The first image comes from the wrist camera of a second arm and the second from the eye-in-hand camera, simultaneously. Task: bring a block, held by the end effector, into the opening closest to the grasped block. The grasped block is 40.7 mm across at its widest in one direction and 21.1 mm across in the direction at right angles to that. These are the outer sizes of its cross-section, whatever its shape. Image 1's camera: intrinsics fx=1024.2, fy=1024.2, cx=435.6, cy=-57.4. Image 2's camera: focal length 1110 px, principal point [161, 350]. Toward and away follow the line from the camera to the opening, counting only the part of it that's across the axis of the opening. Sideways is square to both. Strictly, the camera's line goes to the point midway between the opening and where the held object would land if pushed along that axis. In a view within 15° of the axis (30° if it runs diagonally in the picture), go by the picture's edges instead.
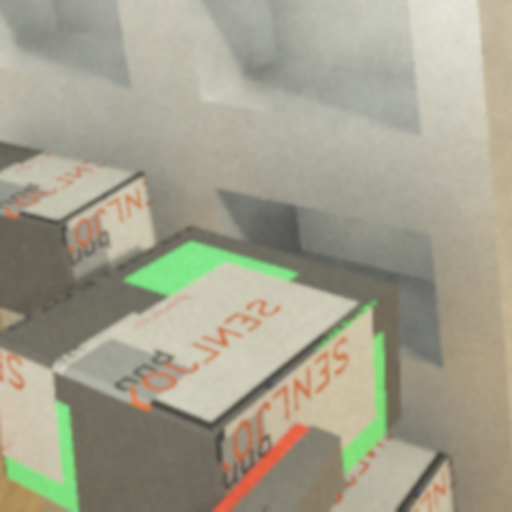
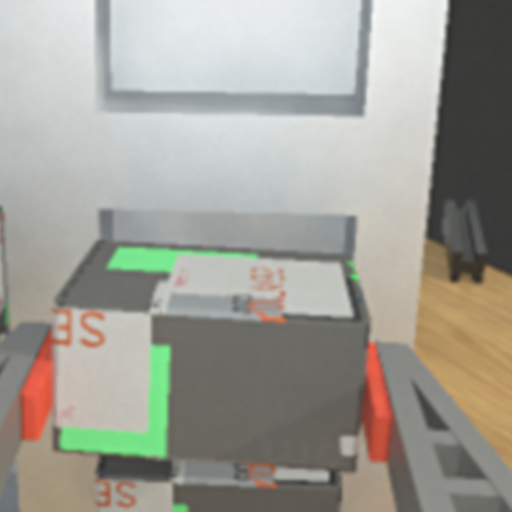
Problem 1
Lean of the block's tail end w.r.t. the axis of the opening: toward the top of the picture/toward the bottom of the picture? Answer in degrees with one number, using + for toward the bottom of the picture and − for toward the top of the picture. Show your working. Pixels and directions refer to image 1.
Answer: Leading end at [293, 313]
30 mm back along its center line: [151, 419]
If it were straight, that would be at [156, 438]
The difference has a component of 17.1 px toward the top of the picture
At about 7.67 px/mm, that's 17.1 / 7.67 = 2.2 mm
Its tail end leans asin(2.2 / 30) = 4° that way, so its leading end points toward the bottom of the picture
Answer: -4

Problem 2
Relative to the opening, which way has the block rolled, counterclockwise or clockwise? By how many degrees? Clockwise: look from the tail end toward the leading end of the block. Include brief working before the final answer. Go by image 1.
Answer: Across its leading end, its midline runs from [290, 255] to [295, 370]
Matched to the opening, that would run from [289, 255] to [297, 370]
So it's rolled about 1° clockwise
Answer: clockwise, 1°

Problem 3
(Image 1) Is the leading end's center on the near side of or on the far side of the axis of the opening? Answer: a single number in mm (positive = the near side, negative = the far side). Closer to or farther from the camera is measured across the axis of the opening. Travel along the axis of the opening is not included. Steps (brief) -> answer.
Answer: Image 1: leading end at [293, 313], opening at [323, 273]
Image 2: leading end at [219, 309], opening at [224, 278]
Let g be the gap along the axis, d the offset away from image 1's camera, and s the offset downward in image 1
s ≈ 1.5 mm
In image 1 it looks 7.3 mm out along the axis: 0.75 g + 0.66 d = 7.3
In image 2 it looks -0.5 mm across the axis (right is positive): -0.69 d + 0.73 s = -0.5
Solving: g = 7.7 mm, d = 2.3 mm
Answer: -2.3
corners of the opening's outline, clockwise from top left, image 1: [213, 187], [430, 234], [443, 368], [231, 307]
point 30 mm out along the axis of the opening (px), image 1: [197, 386]
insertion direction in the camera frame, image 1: [0.49, -0.25, 0.84]
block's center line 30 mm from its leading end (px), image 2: [209, 368]
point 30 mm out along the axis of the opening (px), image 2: [219, 346]
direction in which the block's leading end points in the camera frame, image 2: [0.09, -0.30, 0.95]
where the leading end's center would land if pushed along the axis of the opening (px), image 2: [221, 293]
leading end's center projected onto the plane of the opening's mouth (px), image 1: [322, 287]
